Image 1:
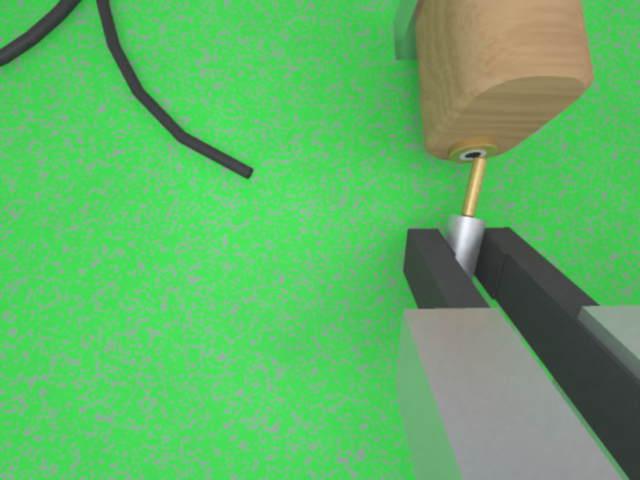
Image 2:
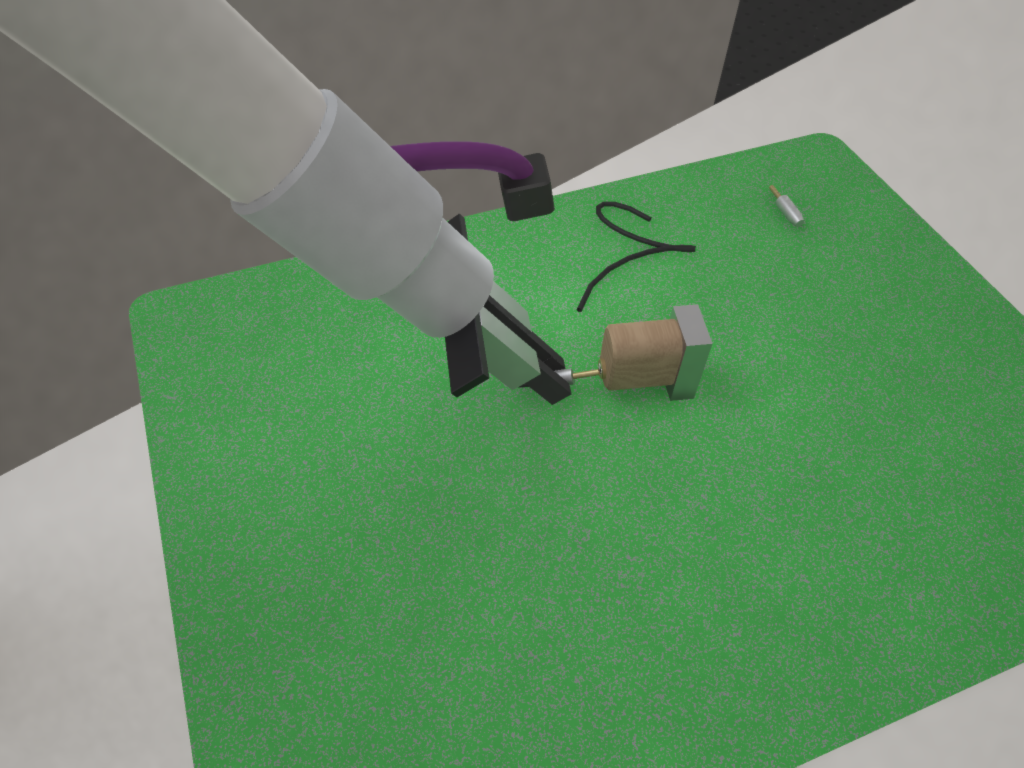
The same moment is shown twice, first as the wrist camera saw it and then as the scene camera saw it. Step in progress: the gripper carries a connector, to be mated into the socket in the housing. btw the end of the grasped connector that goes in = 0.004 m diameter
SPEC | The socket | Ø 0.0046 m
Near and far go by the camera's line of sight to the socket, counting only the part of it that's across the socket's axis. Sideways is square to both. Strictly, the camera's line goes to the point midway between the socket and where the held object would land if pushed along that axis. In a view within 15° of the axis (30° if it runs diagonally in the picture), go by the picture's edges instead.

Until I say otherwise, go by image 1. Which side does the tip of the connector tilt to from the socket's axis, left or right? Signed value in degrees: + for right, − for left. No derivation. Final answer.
17
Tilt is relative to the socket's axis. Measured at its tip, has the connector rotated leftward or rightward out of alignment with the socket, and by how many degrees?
Rightward, 17°
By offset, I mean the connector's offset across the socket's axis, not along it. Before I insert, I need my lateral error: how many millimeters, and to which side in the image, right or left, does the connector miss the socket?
2.0 mm, right
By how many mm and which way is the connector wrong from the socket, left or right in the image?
2.0 mm right
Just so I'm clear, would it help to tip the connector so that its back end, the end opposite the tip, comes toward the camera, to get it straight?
Yes
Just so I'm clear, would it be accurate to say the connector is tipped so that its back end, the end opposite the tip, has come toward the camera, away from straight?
No
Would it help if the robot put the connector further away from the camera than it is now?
No
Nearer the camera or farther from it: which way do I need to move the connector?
Nearer the camera.
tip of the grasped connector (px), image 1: (480, 157)
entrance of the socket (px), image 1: (472, 155)
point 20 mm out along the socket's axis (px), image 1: (479, 220)
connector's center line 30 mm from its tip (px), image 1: (458, 255)
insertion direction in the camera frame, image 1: [-0.02, -0.98, 0.18]
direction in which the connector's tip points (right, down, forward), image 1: [0.16, -0.98, -0.14]
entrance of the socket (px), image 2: (600, 368)
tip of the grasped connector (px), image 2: (599, 372)
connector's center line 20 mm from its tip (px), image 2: (569, 376)
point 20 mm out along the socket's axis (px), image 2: (569, 371)
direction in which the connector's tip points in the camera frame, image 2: [0.95, -0.15, -0.26]
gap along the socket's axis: 0.7 mm
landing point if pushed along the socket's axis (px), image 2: (600, 371)
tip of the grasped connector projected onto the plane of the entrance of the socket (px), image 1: (480, 155)
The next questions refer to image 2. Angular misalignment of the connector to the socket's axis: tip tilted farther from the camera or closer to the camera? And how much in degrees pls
closer, 21°
